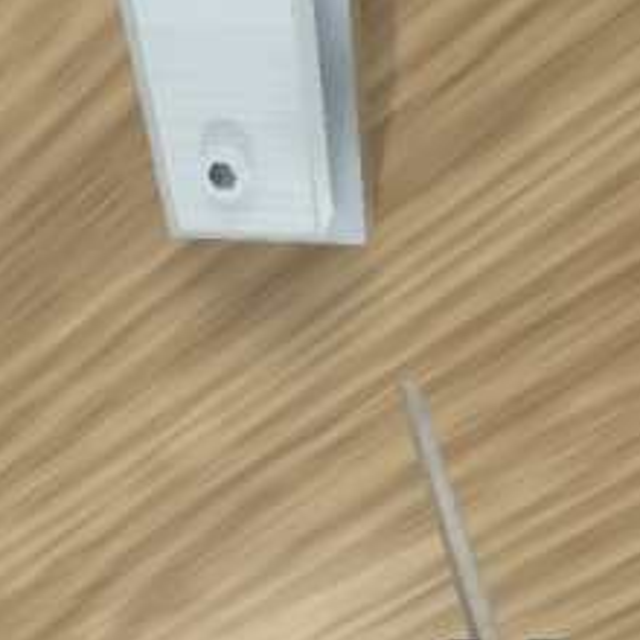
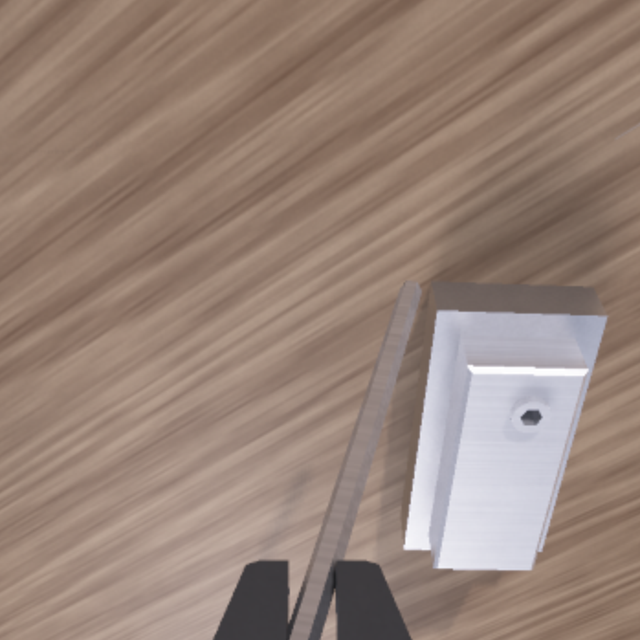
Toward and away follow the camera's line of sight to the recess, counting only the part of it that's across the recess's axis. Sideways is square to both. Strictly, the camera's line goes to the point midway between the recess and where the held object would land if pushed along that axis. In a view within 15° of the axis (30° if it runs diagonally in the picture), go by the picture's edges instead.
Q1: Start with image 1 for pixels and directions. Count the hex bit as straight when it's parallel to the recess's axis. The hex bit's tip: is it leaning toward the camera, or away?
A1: away

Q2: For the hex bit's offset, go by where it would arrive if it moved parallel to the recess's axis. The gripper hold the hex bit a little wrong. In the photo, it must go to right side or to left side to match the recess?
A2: Left side

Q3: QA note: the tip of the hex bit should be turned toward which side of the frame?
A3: Right

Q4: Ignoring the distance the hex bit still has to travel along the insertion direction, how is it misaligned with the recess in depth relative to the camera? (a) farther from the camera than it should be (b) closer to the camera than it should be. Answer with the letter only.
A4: a

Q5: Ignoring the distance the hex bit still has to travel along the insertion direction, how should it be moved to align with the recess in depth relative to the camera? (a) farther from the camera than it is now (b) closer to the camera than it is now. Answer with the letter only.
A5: b
